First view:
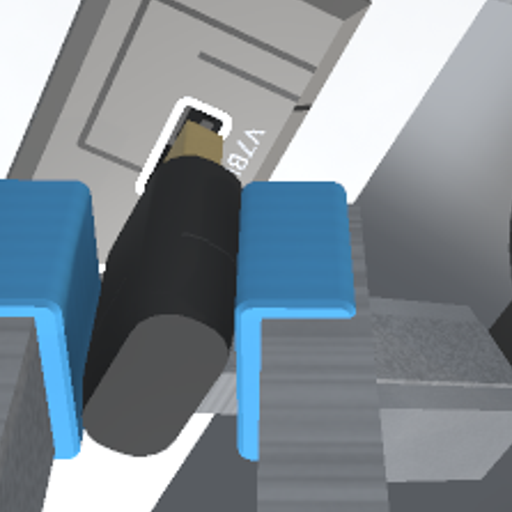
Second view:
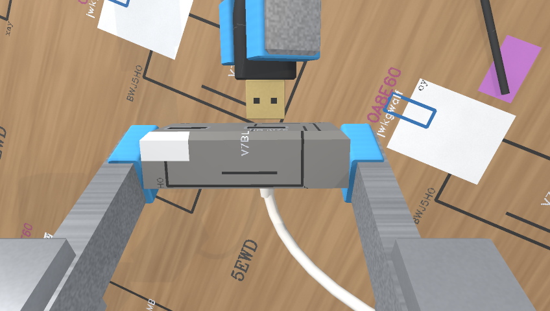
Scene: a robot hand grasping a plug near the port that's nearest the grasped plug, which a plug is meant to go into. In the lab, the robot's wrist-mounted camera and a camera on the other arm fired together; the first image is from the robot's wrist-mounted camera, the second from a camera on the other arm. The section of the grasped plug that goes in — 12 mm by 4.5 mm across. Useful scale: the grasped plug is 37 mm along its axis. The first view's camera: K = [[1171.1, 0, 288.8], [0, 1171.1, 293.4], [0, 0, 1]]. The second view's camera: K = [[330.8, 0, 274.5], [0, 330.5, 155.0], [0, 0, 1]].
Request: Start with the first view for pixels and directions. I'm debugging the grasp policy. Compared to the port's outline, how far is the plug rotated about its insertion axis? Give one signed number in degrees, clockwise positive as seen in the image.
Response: 2°

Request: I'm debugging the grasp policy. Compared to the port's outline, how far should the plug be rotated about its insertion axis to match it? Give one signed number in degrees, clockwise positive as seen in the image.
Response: -2°

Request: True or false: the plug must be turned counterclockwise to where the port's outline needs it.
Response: True

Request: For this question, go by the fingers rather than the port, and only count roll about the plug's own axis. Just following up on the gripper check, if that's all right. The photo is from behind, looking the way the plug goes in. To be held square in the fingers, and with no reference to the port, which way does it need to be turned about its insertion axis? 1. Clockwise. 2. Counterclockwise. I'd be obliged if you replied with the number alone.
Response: 2

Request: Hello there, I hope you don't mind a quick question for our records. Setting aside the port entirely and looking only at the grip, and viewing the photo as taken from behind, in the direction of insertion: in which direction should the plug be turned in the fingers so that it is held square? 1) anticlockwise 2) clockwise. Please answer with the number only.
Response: 1
